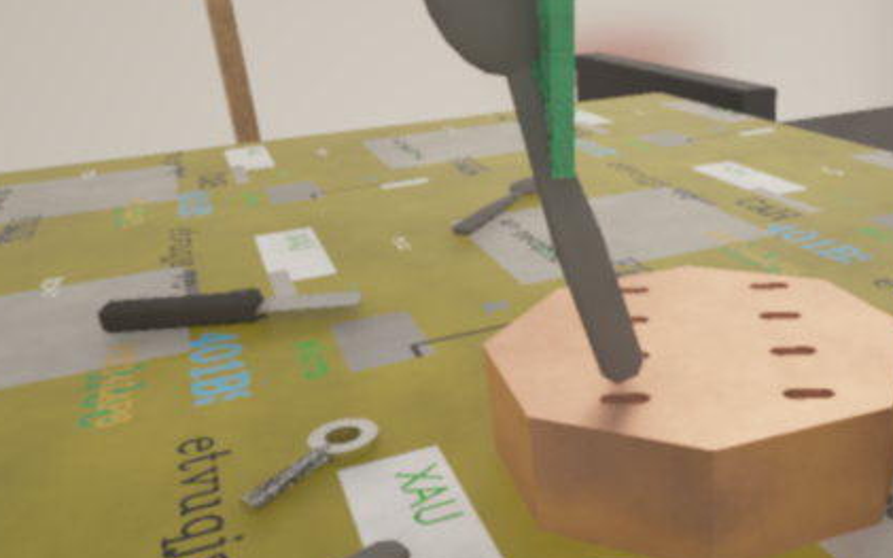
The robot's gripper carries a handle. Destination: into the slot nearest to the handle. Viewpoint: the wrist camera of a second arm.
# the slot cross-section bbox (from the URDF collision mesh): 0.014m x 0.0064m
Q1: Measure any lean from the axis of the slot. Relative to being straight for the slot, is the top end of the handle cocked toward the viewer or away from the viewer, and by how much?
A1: Toward the viewer, 8°
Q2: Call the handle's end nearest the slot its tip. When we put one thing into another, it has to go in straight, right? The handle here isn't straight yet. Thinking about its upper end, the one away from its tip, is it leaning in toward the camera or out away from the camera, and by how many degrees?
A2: In toward the camera, 8 degrees.
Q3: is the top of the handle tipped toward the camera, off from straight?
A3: yes
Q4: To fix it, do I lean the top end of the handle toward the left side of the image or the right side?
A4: Right side
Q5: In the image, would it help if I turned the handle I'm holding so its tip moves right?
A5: No
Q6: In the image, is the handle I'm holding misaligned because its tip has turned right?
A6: Yes
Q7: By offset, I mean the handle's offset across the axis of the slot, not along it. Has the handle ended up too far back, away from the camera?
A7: Yes
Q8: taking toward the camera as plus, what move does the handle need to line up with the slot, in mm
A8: +8.8 mm
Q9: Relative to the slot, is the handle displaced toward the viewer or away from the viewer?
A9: Away from the viewer
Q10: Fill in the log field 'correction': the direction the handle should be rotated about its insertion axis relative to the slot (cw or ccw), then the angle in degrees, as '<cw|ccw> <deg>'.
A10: cw 20
